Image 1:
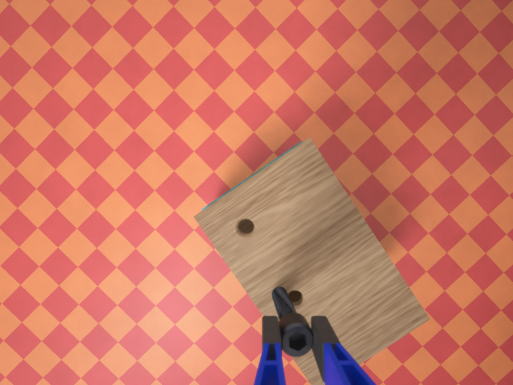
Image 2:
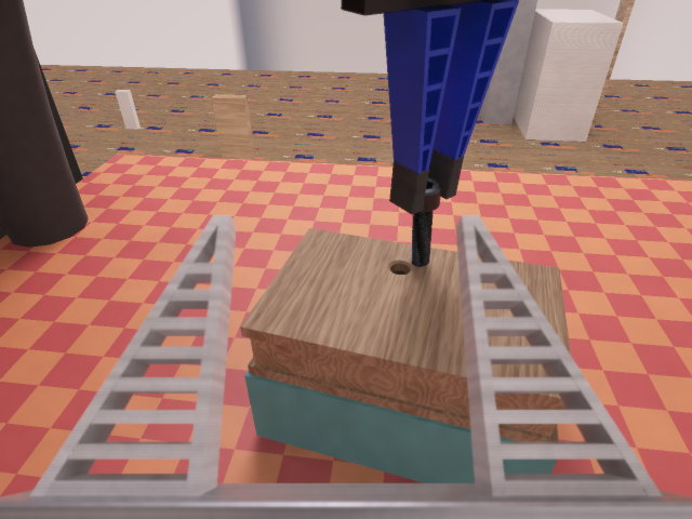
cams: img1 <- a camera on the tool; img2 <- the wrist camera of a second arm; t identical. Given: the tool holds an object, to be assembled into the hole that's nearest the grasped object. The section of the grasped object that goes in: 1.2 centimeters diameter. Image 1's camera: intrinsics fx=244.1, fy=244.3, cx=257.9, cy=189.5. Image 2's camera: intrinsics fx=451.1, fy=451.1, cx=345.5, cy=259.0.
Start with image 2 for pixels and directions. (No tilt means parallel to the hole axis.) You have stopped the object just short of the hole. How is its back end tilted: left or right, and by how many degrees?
Left, 3°

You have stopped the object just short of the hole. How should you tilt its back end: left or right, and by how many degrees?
Right, 3°

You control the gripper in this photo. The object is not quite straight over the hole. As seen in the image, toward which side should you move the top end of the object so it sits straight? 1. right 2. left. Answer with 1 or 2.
1

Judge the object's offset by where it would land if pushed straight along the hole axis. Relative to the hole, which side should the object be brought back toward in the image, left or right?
Left

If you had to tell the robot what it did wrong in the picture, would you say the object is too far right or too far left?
I'd say it's too far right.

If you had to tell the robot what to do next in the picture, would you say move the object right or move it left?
I'd say move it left.

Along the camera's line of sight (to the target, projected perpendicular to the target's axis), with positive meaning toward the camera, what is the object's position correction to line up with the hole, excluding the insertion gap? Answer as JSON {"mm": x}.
{"mm": 6}

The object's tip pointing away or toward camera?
away

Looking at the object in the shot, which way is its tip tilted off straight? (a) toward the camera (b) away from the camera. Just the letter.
b

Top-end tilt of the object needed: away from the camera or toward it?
The top end needs tilting 5° away from the camera.
